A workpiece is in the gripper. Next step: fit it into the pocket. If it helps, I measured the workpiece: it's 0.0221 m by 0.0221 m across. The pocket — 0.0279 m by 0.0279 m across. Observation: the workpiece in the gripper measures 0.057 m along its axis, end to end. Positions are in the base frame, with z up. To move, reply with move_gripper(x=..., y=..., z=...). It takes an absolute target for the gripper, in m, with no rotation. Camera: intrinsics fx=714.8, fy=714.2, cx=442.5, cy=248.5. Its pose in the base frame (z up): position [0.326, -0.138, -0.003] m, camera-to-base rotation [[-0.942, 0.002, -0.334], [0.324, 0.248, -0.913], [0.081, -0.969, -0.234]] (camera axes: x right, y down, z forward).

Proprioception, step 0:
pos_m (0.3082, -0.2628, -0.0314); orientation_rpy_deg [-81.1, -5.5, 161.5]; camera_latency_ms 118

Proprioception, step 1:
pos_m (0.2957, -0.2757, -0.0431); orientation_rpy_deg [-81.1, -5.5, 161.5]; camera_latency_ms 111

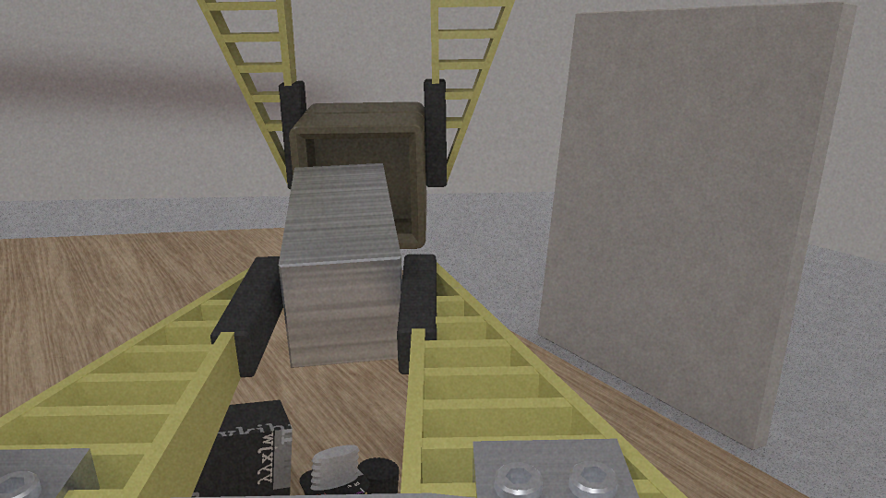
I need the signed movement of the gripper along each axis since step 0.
(-0.0125, -0.0129, -0.0117)

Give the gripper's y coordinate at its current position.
-0.2757 m

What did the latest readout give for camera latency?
111 ms

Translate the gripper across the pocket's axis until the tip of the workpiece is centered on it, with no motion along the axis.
move_gripper(x=0.2927, y=-0.2747, z=-0.0428)
